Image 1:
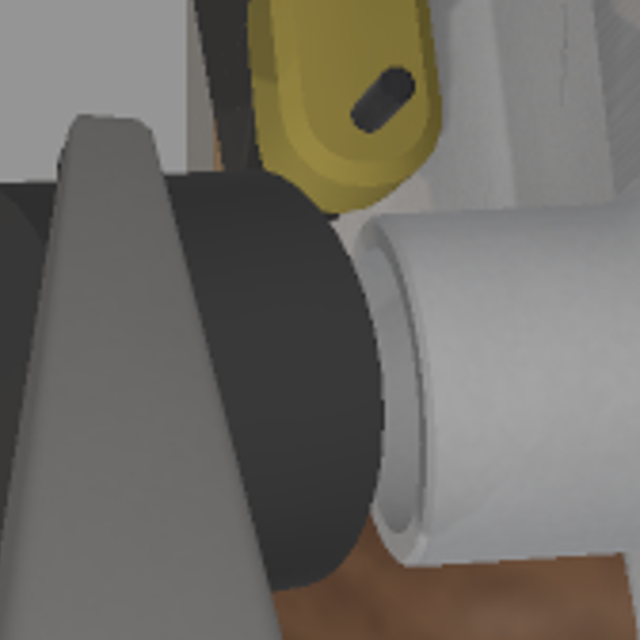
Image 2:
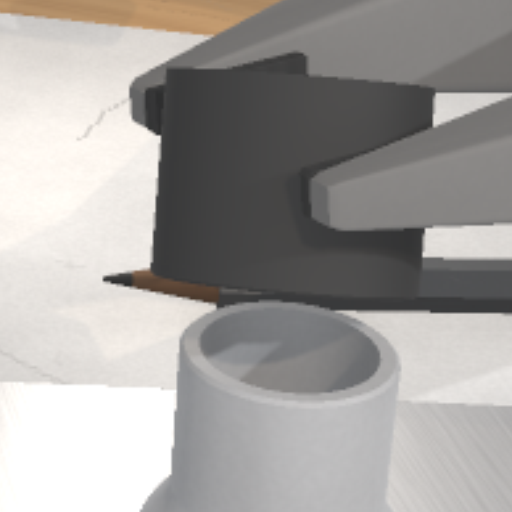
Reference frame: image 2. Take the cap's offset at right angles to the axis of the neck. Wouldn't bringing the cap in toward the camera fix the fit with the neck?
No
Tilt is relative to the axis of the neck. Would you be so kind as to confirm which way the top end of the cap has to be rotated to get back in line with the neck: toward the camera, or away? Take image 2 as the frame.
Toward
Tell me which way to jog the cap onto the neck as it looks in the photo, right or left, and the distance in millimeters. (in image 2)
Right, 1.1 millimeters
